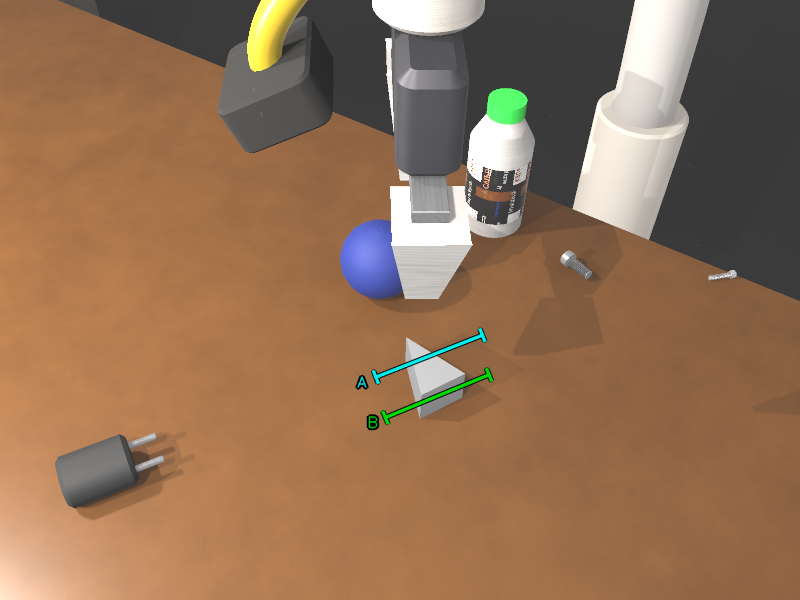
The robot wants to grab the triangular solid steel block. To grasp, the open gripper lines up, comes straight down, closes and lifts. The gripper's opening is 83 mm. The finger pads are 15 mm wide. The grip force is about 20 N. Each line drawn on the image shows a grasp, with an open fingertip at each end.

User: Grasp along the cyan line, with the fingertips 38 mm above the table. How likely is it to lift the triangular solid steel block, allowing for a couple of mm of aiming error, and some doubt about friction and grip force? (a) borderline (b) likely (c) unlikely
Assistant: c
